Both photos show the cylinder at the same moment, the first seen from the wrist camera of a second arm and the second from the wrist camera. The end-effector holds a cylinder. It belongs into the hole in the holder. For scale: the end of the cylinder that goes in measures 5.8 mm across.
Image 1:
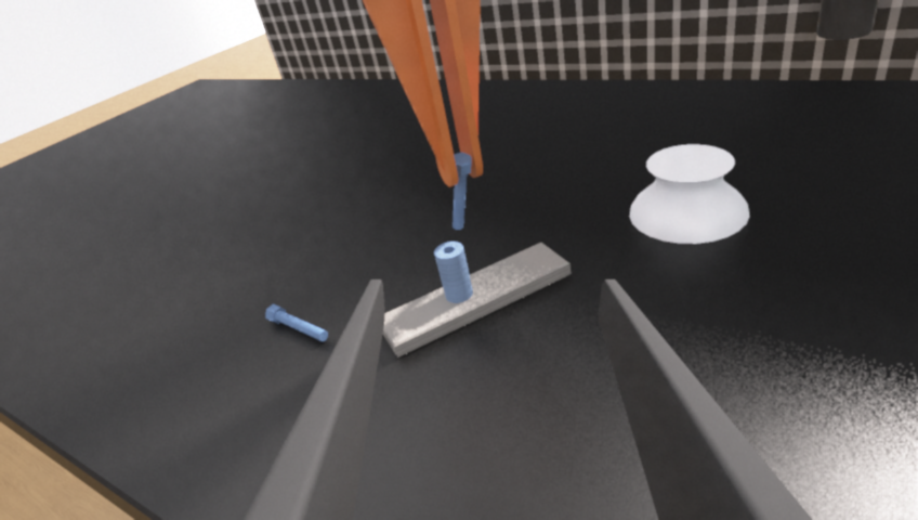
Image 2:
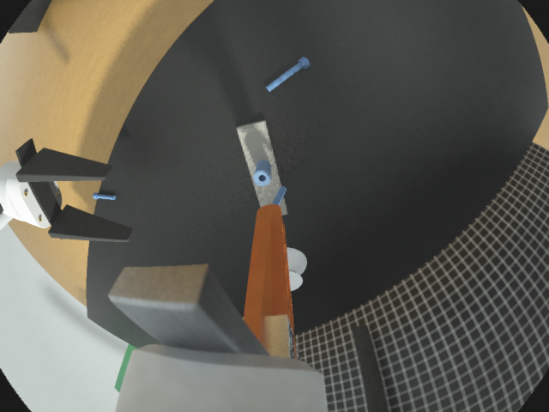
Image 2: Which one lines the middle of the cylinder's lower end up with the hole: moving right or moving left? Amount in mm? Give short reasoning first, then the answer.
Tip at x=283, y=188, hole at x=262, y=178
Gap along the axis ≈ 1.3 mm
Pushed straight in, it lands at x=283, y=188
Its miss has a component of 21.0 px right
Scale that way ≈ 1.14 px/mm
Offset = 21.0 / 1.14 = 18.4 mm
Answer: 18.4 mm left

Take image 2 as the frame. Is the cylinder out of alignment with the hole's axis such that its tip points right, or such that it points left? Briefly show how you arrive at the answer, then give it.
Tip at x=283, y=188
20 mm back along its center line: x=276, y=202
If it were straight, that would be at x=284, y=199
The difference has a component of 7.8 px left
At about 1.25 px/mm, that's 7.8 / 1.25 = 6.2 mm
Its tail end leans asin(6.2 / 20) = 18° that way, so its tip points right
Answer: right

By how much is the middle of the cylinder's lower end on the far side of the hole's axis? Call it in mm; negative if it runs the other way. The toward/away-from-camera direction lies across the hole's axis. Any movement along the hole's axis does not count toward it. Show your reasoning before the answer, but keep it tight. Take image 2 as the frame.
Image 2: tip at x=283, y=188, hole at x=262, y=178
Image 1: tip at x=458, y=225, hole at x=448, y=249
Let g be the gap along the axis, d the offset away from image 2's camera, and s the offset to the right in image 2
s ≈ 18.3 mm
In image 2 it looks 6.9 mm out along the axis: 0.39 g + 0.91 d - 0.12 s = 6.9
In image 1 it looks 11.4 mm out along the axis: 0.84 g + 0.05 d + 0.53 s = 11.4
Solving: g = 1.5 mm, d = 9.4 mm
Answer: 9.4

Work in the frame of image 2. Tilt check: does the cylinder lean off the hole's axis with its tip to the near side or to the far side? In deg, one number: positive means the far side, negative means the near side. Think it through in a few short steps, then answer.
Tip at x=283, y=188
20 mm back along its center line: x=276, y=202
If it were straight, that would be at x=284, y=199
The difference has a component of 3.3 px to the far side
At about 1.09 px/mm, that's 3.3 / 1.09 = 3.0 mm
Its tail end leans asin(3.0 / 20) = 9° that way, so its tip points to the near side
Answer: -9
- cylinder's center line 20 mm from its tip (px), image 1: x=459, y=199
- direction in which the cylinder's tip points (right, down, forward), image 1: [-0.04, 0.64, 0.77]
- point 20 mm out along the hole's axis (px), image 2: x=260, y=188
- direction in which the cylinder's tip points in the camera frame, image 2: [0.30, -0.61, 0.73]
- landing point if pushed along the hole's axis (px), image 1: x=458, y=228
